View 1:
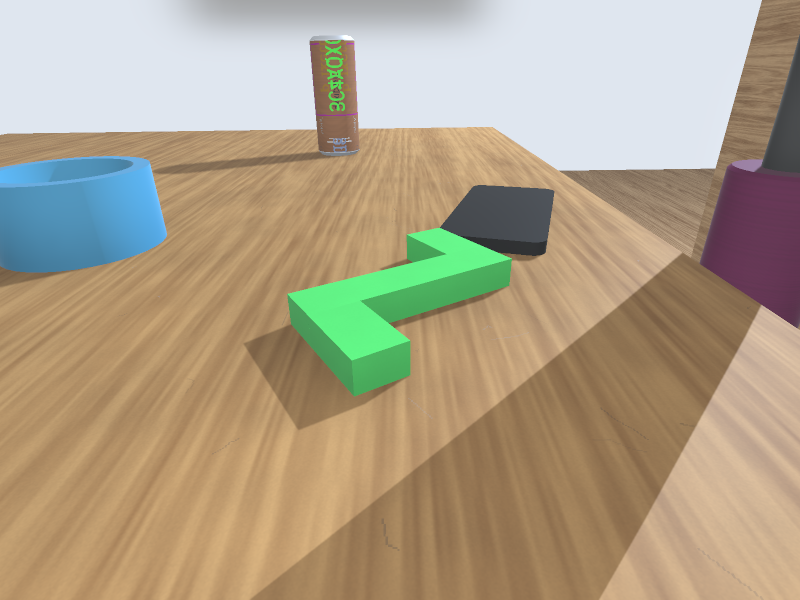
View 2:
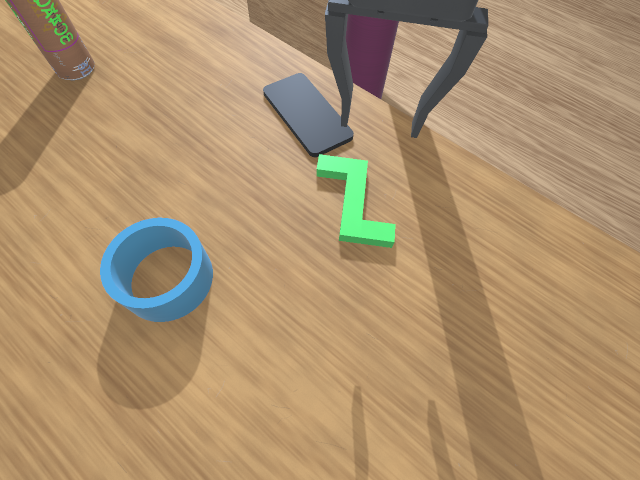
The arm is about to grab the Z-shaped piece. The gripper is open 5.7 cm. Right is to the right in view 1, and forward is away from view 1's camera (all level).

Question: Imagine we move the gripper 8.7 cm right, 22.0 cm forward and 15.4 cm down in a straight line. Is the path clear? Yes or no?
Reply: No
